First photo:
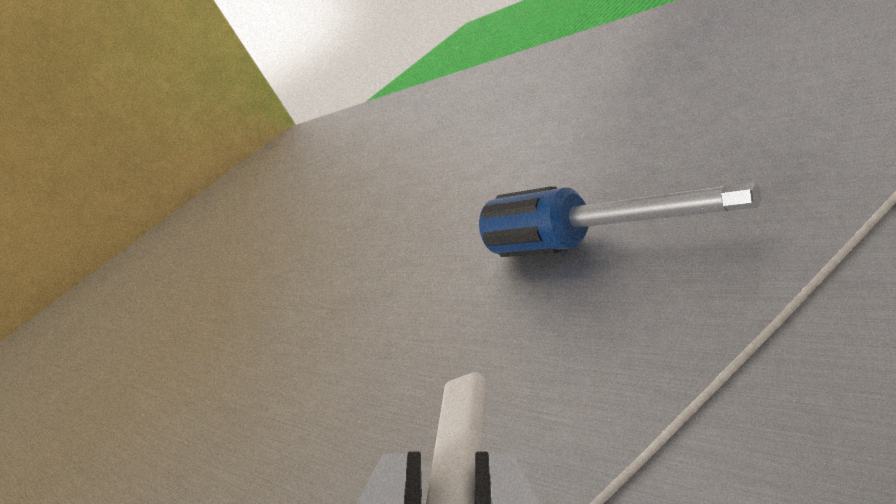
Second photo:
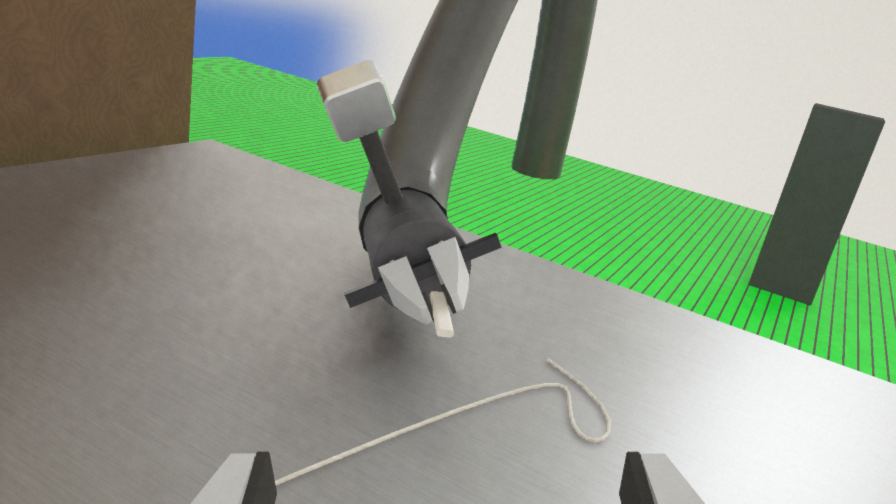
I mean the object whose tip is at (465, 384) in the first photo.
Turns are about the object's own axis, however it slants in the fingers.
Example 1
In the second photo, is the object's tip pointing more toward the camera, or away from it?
Toward
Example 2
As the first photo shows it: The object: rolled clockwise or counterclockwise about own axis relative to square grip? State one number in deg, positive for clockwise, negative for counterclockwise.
-29
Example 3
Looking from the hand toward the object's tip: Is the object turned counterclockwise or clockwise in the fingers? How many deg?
Counterclockwise, 29°
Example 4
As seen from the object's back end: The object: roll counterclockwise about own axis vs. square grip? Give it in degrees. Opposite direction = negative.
29
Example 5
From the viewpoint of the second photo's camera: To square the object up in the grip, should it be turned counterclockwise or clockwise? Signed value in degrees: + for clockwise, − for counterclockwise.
-29
